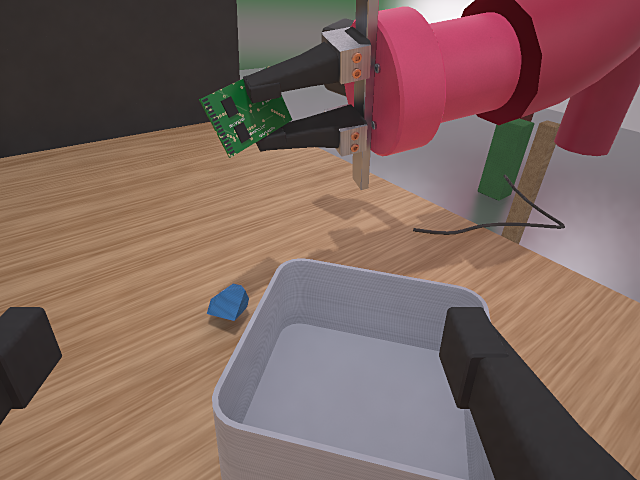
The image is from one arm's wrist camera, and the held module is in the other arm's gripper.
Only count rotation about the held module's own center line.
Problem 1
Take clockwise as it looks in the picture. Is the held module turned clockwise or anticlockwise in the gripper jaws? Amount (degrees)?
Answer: 29 deg anticlockwise

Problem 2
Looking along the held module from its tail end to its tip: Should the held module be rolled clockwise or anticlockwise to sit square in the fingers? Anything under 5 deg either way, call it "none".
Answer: Anticlockwise
